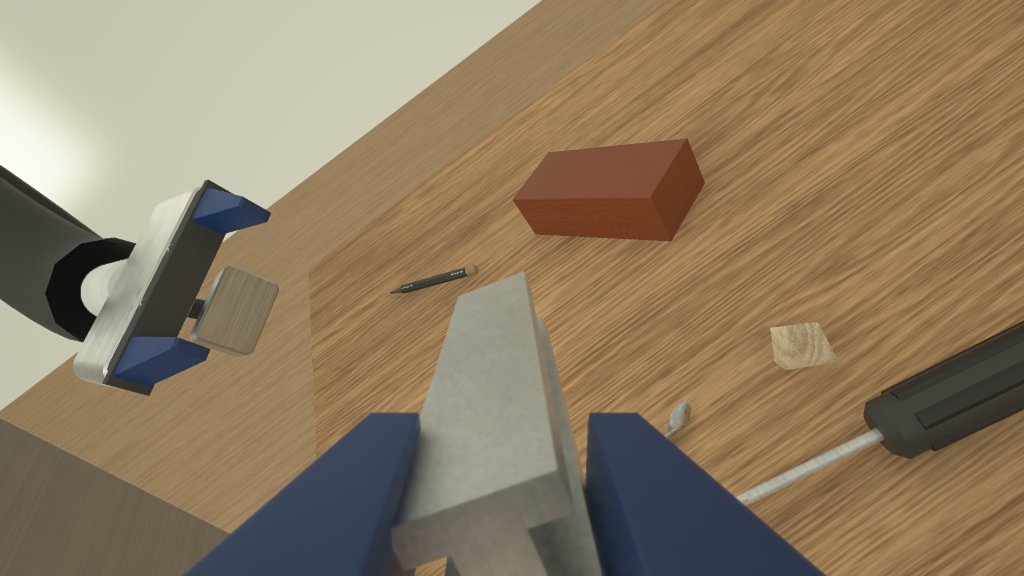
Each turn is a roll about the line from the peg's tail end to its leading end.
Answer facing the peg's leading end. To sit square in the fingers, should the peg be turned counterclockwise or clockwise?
Counterclockwise
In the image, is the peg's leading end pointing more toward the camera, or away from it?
Away
